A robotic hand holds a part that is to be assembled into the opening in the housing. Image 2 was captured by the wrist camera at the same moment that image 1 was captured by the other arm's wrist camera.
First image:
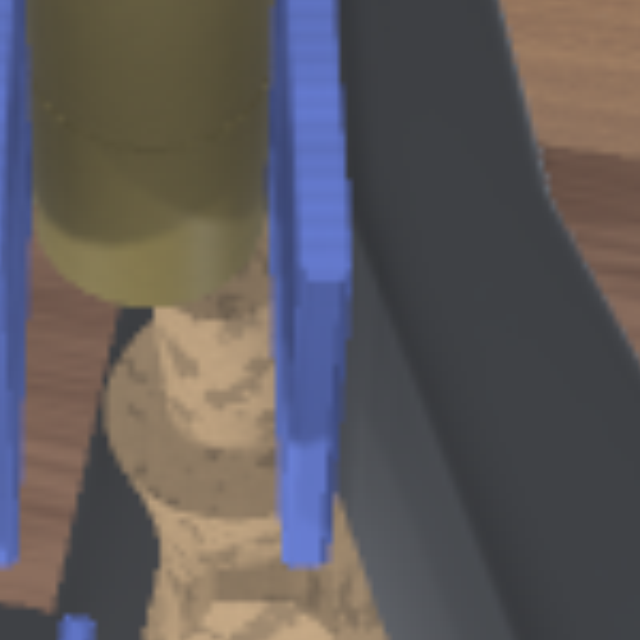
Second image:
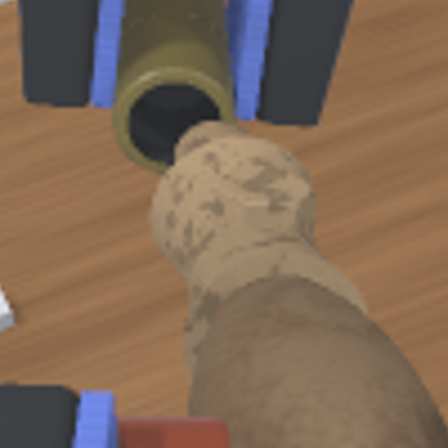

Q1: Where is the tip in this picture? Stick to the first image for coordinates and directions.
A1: (221, 260)
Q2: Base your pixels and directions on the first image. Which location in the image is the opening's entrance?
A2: (149, 213)
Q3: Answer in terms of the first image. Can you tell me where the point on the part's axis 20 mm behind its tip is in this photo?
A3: (253, 500)
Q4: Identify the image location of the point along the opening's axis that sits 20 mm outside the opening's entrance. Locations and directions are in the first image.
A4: (149, 438)
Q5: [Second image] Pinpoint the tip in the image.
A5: (214, 156)
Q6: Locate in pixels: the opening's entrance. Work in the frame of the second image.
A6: (174, 124)
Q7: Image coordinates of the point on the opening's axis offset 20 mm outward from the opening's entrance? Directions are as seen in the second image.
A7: (179, 236)
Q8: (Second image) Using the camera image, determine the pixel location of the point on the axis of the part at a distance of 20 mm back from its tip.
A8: (250, 260)
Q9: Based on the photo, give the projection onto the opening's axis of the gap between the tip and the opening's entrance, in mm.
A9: 4.6 mm
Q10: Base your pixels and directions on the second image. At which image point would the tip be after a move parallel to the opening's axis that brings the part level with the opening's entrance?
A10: (213, 132)
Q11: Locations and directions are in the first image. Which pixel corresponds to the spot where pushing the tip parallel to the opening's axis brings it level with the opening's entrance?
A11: (223, 204)
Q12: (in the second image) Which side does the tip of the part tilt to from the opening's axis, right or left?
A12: Left
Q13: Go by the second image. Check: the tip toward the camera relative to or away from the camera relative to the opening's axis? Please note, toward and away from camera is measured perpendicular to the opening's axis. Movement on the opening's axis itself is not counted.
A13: Away
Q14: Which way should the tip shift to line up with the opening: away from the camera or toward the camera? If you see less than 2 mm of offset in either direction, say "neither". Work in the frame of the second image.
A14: neither
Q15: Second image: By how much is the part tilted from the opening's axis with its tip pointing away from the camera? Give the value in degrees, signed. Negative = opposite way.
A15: +3
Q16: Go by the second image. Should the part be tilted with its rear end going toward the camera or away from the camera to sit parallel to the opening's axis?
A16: Away
